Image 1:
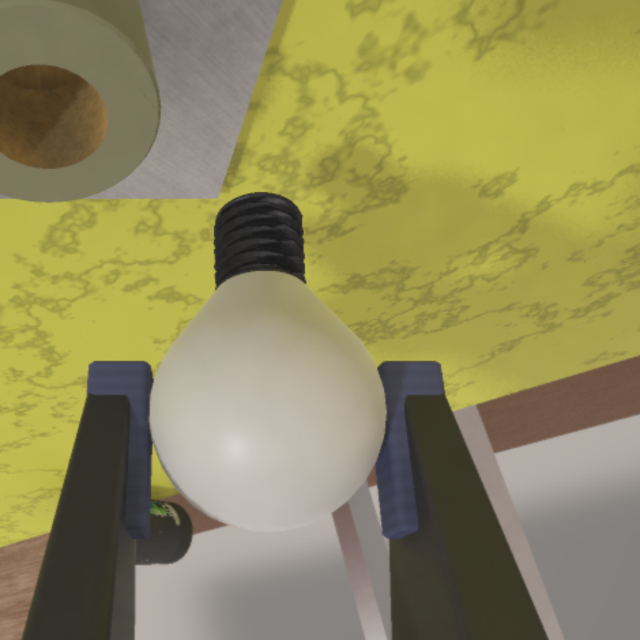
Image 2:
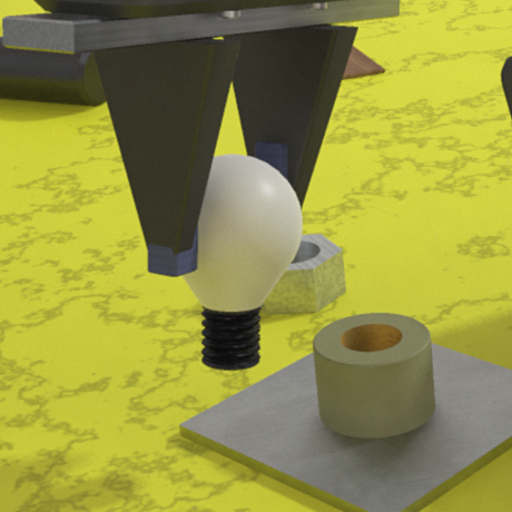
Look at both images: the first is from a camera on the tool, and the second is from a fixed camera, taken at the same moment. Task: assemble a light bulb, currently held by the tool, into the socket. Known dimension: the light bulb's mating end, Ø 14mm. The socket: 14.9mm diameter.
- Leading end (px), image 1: x=257, y=220
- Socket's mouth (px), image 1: x=45, y=121
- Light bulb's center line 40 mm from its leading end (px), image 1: x=267, y=467
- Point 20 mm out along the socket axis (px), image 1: x=64, y=260
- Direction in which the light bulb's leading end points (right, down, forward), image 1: [0.00, -0.94, 0.34]
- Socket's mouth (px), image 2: x=371, y=337
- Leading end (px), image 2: x=230, y=361
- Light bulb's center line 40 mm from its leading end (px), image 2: x=232, y=191
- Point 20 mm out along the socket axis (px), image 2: x=364, y=260
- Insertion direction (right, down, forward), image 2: [0.08, 0.94, 0.32]
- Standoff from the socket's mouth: 2.6 mm
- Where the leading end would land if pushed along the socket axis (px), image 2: x=231, y=371
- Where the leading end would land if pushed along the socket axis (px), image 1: x=254, y=207
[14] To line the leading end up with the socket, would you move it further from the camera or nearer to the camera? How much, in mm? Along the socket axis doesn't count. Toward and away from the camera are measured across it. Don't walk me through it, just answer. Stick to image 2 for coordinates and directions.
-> Further, 10.1 mm
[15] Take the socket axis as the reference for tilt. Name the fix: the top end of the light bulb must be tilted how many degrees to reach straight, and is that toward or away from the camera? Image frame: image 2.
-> 9 degrees toward the camera
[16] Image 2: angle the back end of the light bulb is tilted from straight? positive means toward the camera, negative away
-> -9°
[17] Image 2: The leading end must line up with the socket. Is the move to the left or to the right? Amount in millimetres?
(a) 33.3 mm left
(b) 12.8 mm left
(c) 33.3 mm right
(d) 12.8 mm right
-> c
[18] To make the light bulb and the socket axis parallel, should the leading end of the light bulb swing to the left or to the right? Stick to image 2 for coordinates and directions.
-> Right
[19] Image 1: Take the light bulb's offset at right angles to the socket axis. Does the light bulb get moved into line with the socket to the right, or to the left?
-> left
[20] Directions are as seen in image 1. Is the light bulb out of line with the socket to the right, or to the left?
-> right
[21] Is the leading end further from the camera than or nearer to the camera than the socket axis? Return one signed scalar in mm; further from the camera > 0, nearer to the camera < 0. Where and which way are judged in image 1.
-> 23.8
